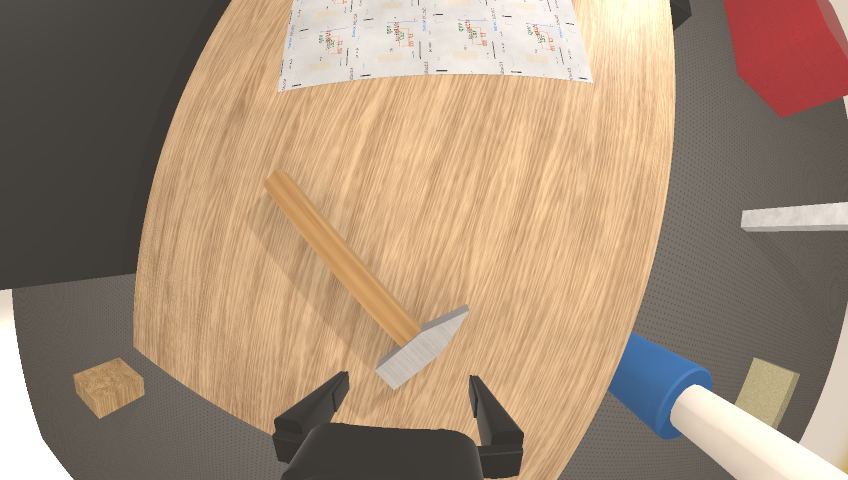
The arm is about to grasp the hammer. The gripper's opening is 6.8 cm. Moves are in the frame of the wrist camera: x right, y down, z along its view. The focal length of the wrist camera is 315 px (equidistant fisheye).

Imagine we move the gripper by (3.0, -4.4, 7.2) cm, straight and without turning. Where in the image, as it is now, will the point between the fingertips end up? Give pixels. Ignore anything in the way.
(451, 288)

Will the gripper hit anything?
No

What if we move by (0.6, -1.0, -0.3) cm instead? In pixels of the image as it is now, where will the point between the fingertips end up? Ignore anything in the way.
(418, 370)

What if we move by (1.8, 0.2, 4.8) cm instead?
(436, 356)
